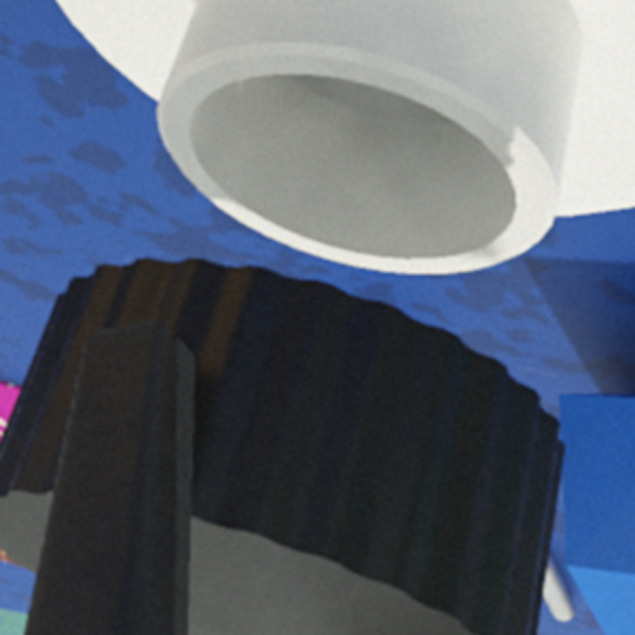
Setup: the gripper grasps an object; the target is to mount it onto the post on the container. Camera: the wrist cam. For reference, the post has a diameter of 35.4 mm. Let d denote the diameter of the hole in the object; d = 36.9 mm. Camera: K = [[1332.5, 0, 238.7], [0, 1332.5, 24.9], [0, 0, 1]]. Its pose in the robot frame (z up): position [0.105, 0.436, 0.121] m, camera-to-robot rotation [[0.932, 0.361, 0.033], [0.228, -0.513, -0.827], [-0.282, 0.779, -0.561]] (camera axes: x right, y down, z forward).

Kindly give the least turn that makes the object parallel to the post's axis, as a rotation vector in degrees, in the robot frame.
[0, 0, 0]
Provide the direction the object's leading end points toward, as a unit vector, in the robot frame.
[0.00, 0.00, -1.00]
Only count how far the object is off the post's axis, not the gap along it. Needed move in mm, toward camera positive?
1 mm
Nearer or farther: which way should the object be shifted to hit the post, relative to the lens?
Nearer
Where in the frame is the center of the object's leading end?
(300, 390)
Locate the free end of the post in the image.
(348, 174)
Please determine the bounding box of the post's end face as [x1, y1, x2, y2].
[163, 54, 547, 272]
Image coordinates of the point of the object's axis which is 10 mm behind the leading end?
(266, 515)
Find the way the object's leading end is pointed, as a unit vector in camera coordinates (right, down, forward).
[0.28, -0.78, 0.56]
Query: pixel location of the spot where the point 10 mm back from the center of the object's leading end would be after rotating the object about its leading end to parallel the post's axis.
(266, 515)
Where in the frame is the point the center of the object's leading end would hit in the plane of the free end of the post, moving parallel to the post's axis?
(357, 181)
